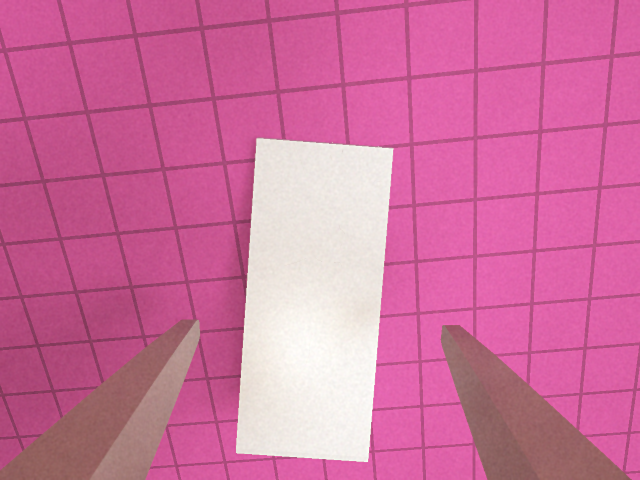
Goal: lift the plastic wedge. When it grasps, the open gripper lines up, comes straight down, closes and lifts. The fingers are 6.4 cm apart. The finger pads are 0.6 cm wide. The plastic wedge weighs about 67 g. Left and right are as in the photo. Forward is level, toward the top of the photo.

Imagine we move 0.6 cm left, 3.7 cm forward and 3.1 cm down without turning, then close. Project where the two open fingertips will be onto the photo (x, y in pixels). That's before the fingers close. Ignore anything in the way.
(194, 168) and (407, 172)

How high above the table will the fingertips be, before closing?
1.4 cm

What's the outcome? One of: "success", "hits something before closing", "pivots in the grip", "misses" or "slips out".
misses

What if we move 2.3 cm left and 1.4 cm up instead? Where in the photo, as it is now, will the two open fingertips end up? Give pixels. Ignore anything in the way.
(86, 357) and (356, 362)
